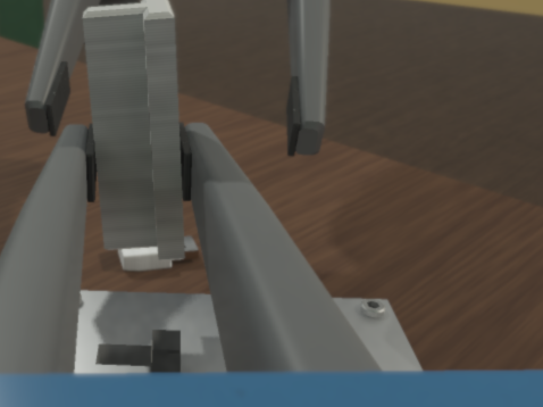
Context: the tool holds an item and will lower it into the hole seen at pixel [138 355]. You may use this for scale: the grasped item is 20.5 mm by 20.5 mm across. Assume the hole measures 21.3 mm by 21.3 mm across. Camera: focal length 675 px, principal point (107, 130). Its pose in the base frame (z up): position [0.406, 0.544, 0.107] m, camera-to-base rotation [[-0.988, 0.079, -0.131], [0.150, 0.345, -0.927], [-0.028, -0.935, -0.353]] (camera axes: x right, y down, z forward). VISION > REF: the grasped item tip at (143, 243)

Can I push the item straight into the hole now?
Not yet. Tilt the item's tail end 3° right, pivoting on its tip. Turn it 5° clockwise, as seen from its tail end. Shift the item 1.5 mm left and 17.9 mm closer to the camera. Then guide it straight in.

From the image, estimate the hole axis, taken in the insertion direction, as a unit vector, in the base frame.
[0.00, 0.00, -1.00]

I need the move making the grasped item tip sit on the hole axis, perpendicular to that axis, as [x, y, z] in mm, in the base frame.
[4.8, 17.3, 0.0]

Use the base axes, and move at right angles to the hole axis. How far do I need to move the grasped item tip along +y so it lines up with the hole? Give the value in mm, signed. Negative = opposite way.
+17.3

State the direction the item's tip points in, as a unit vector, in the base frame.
[-0.05, -0.01, -1.00]
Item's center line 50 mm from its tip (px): (130, 62)
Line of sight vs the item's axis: 58°
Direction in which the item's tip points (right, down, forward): [0.08, 0.92, 0.37]
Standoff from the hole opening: 22.1 mm
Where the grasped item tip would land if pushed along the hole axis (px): (143, 312)
